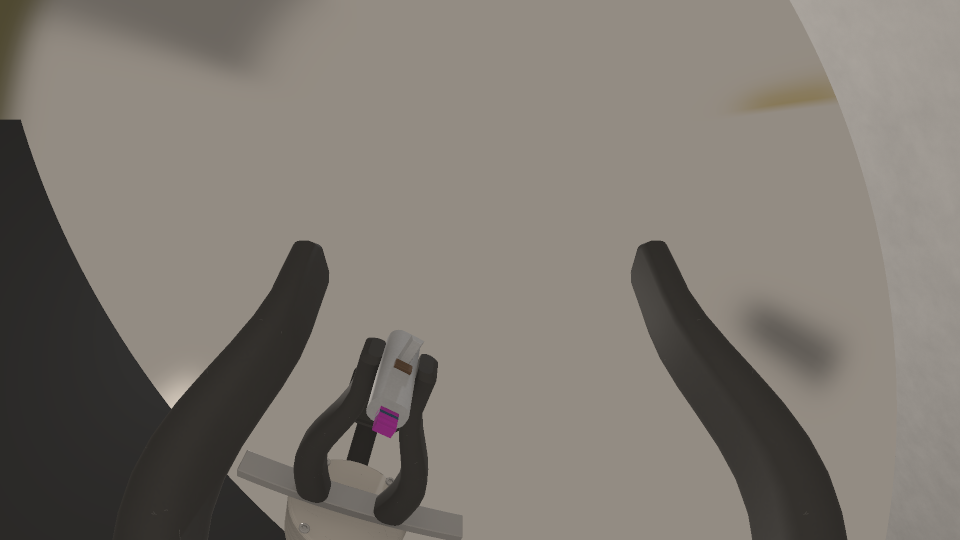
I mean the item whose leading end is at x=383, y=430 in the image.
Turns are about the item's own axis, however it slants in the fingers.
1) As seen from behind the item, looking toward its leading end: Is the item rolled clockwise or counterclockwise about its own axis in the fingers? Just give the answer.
counterclockwise
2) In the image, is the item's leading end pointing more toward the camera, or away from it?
toward
